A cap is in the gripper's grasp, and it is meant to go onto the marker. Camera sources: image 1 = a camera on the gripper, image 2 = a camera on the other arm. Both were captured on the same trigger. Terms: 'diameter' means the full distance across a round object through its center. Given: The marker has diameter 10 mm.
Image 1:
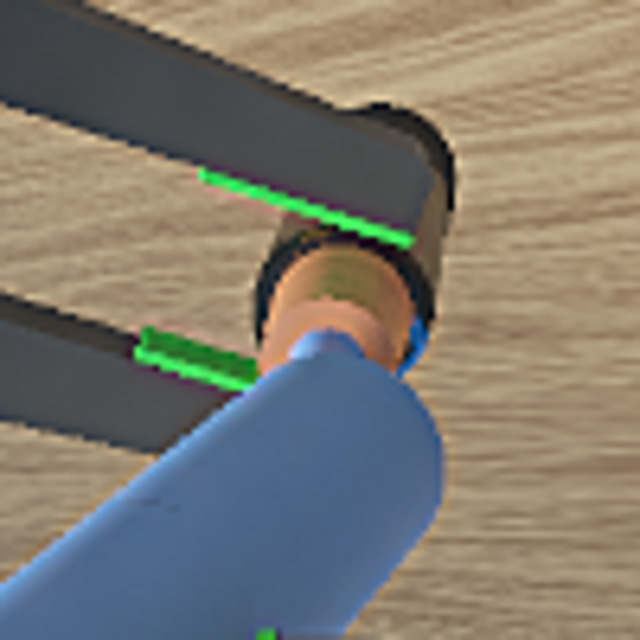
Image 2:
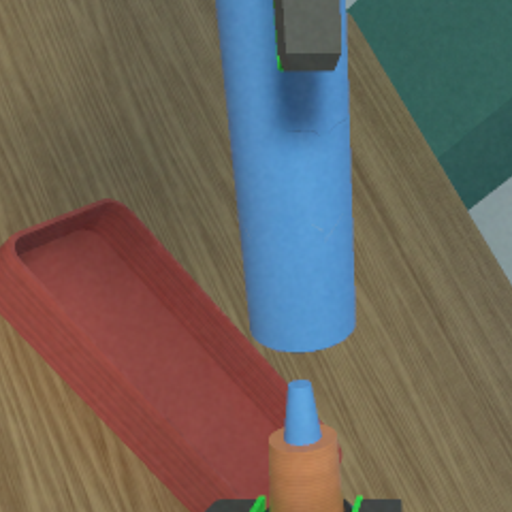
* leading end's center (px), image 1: (338, 460)
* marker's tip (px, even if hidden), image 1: (317, 401)
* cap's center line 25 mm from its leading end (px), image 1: (184, 612)
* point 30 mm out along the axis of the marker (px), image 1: (262, 593)
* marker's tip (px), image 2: (299, 384)
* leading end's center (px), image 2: (303, 325)
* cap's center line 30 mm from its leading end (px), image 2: (288, 99)
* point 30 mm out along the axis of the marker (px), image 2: (285, 153)
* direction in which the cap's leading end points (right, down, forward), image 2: [-0.04, 0.87, 0.49]
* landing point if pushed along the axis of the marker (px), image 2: (306, 377)
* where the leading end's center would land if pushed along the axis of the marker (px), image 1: (348, 420)
